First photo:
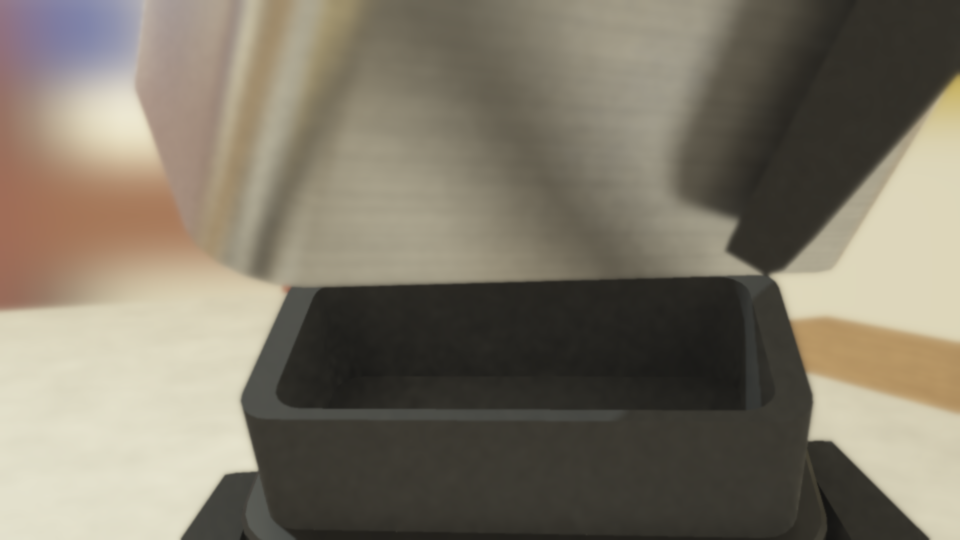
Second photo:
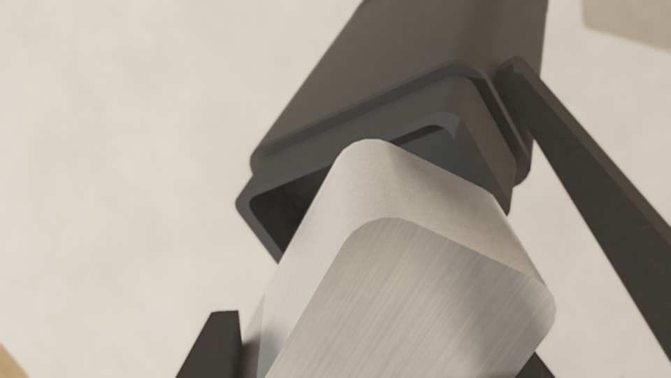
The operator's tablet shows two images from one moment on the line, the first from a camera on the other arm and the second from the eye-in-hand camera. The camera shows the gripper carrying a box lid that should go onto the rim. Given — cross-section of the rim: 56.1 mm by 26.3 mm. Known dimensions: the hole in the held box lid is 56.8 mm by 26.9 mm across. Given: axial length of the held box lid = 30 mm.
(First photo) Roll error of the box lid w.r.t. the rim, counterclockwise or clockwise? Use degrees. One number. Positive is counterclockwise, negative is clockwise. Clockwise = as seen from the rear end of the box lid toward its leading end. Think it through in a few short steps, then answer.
Across its leading end, its midline runs from [157, 156] to [760, 181]
Matched to the rim, that would run from [174, 60] to [832, 275]
So it's rolled about 31° counterclockwise
Answer: 31
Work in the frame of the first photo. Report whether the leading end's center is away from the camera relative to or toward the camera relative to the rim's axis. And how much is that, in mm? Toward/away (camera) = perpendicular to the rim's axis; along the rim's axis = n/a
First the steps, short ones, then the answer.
The first photo: leading end at [514, 171], rim at [522, 337]
The second photo: leading end at [351, 304], rim at [362, 207]
Let g be the gap along the axis, d the offset away from the first photo's camera, and s the offset to the right in the first photo
s ≈ 0.1 mm
In the first photo it looks 14.6 mm out along the axis: 0.8 g + 0.59 d = 14.6
In the second photo it looks 17.1 mm out along the axis: 0.63 g - 0.45 d - 0.63 s = 17.1
Solving: g = 22.8 mm, d = -6.2 mm
Answer: toward, 6.2 mm
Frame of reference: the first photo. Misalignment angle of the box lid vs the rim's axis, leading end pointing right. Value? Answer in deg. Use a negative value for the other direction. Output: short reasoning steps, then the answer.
Leading end at [514, 171]
10 mm back along its center line: [553, 69]
If it were straight, that would be at [508, 62]
The difference has a component of 44.6 px right
At about 12.14 px/mm, that's 44.6 / 12.14 = 3.7 mm
Its rear end leans asin(3.7 / 10) = 22° that way, so its leading end points left
Answer: -22
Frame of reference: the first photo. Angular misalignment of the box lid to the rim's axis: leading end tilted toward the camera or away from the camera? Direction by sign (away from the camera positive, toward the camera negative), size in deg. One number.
1
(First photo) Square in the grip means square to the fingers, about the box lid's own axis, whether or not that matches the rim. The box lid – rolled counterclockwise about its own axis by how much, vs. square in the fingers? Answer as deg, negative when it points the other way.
-29
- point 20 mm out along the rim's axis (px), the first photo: [513, 168]
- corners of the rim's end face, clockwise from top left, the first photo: [295, 273], [773, 268], [822, 422], [229, 418]
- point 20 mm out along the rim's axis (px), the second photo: [335, 270]
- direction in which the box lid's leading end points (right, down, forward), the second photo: [-0.03, -0.40, 0.92]
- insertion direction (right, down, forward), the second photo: [0.28, -0.56, 0.78]
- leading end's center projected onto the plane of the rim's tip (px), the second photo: [380, 229]
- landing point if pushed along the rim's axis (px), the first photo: [525, 374]
